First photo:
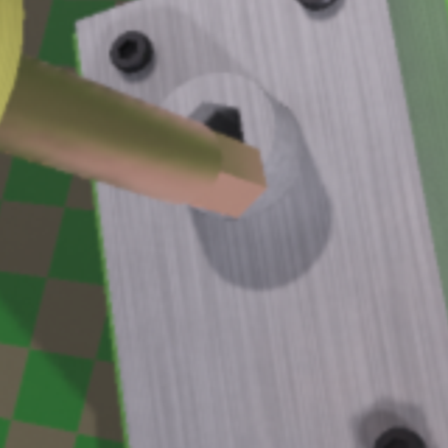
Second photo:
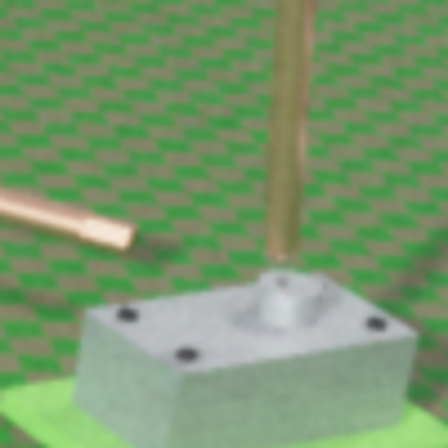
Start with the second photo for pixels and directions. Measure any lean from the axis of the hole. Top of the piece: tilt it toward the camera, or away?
Away

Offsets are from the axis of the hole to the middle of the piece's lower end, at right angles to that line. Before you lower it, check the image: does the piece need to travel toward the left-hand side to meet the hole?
No

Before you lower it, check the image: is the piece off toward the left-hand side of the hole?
Yes

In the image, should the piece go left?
No

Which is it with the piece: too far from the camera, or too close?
Too close to the camera, 10 mm.

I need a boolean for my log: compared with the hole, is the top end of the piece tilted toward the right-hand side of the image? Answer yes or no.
no

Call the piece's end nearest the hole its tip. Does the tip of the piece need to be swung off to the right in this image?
No.
